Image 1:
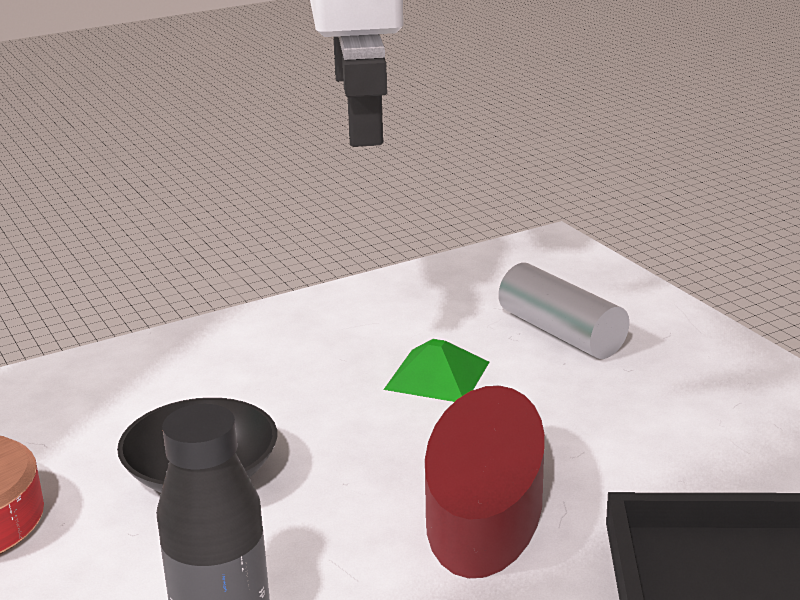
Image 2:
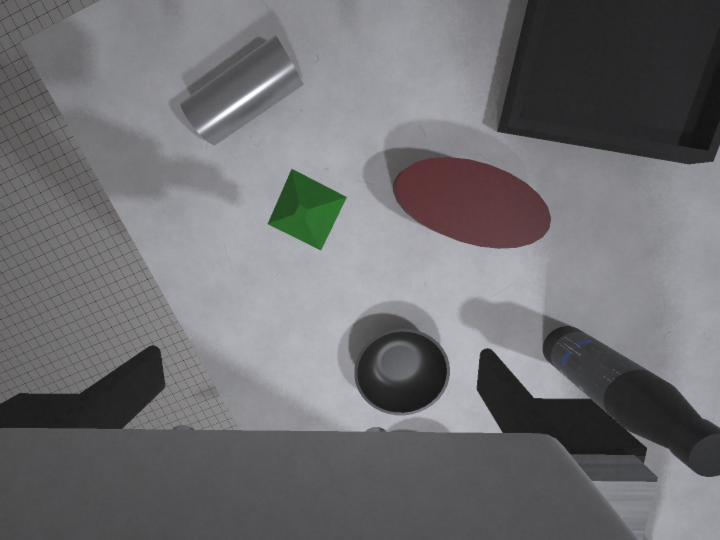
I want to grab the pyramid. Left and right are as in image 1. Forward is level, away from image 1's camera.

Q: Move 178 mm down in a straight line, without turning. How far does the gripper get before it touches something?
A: All the way
